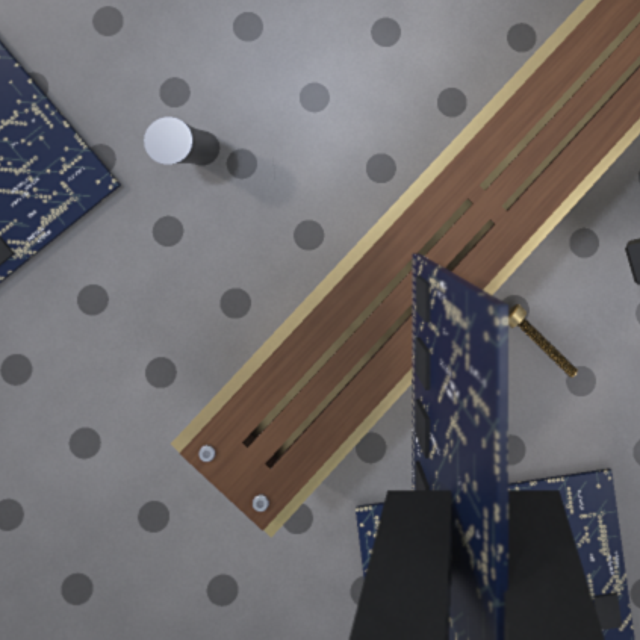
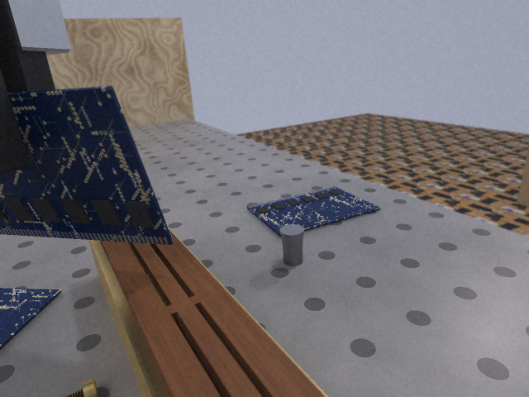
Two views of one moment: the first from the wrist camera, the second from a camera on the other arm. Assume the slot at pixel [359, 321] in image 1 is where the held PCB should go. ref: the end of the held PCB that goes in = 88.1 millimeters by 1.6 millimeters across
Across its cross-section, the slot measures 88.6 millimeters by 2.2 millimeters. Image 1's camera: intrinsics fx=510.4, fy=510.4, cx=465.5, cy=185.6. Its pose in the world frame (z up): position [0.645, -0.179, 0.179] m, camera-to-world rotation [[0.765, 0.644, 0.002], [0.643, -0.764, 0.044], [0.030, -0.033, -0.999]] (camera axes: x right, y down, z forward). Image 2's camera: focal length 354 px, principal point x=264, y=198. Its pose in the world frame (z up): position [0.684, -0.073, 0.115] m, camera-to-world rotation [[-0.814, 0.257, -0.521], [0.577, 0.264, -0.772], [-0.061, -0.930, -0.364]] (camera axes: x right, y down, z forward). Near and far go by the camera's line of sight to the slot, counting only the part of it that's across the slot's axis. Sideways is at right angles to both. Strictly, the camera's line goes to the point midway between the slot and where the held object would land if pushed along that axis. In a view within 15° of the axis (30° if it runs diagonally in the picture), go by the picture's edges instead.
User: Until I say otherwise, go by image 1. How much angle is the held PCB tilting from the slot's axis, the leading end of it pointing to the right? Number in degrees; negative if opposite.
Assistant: -14

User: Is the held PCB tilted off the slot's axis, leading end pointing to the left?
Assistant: yes

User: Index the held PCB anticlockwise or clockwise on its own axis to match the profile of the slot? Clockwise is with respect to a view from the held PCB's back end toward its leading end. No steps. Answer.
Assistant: clockwise

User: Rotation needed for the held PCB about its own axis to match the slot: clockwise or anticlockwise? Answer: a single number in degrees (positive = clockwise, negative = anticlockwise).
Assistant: +43

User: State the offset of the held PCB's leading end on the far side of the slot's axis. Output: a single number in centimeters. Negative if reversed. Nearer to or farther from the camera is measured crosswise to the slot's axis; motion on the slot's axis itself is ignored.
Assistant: +1.73

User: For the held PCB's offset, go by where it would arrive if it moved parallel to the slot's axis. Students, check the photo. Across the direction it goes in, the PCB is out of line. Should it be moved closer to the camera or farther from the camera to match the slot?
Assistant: Closer

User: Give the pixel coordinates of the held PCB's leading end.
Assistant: x=414, y=431

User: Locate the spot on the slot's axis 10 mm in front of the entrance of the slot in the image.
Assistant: x=352, y=330

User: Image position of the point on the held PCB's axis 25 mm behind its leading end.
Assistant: x=438, y=487

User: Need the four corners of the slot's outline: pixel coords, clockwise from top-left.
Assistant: x=463, y=202, x=469, y=207, x=251, y=443, x=245, y=438

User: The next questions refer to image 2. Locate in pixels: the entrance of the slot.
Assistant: x=155, y=247

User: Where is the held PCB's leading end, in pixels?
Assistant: x=78, y=238

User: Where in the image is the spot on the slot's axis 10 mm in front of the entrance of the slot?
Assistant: x=151, y=227

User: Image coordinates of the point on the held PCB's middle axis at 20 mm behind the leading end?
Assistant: x=55, y=199

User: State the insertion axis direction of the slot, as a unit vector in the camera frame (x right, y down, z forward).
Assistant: [0.06, 0.93, 0.36]

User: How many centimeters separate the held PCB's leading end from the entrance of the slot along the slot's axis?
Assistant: 1.15 cm

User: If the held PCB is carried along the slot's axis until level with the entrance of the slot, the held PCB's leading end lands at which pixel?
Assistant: x=85, y=261

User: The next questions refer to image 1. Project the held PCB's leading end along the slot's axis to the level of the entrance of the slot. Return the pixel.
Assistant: x=417, y=412

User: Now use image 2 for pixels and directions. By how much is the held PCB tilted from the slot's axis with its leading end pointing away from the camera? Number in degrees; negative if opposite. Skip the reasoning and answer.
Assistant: +11

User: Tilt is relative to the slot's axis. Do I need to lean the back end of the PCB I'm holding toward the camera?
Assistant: No.
